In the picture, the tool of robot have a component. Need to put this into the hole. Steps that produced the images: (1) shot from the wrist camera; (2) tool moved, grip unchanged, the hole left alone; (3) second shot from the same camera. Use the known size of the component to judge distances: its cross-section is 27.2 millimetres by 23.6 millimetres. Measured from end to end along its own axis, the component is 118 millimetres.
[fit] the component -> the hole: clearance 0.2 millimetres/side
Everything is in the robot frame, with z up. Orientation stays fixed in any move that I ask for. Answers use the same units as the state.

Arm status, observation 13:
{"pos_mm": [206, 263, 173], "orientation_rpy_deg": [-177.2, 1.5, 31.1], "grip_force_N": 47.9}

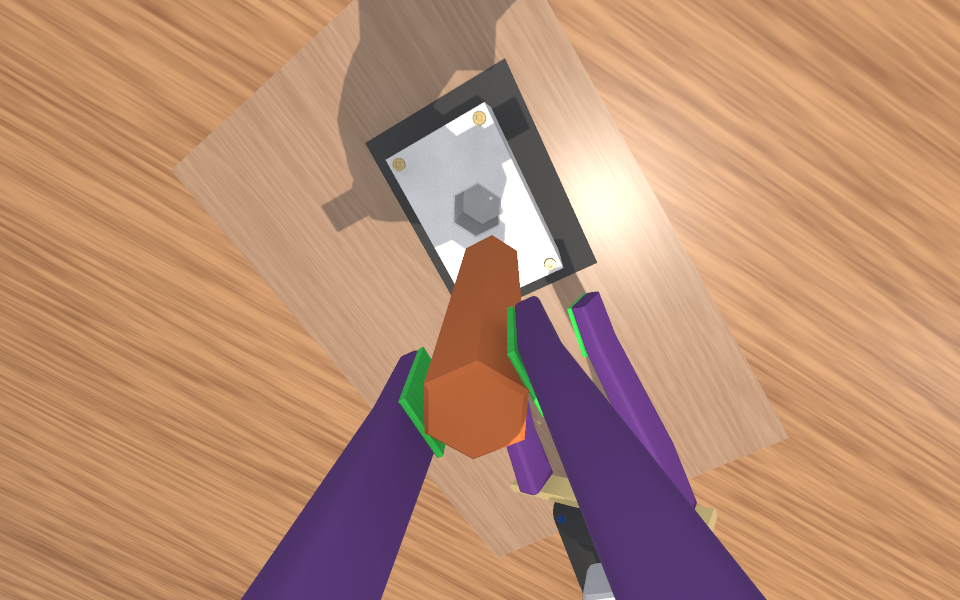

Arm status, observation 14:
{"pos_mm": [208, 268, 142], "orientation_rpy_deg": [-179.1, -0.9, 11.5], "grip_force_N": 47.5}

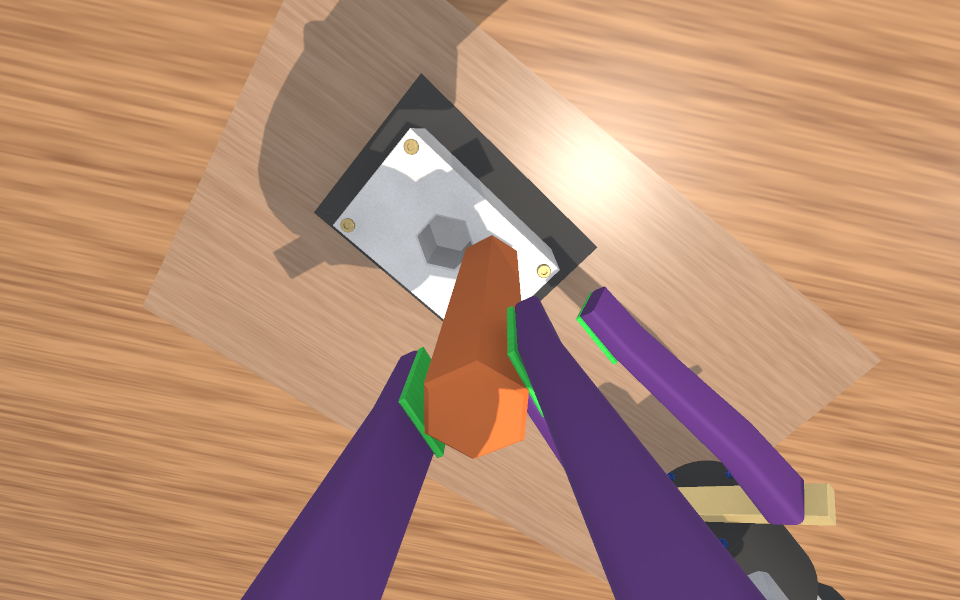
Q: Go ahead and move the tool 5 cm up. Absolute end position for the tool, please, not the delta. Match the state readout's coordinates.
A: [208, 268, 192]
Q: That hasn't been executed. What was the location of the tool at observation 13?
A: [206, 263, 173]
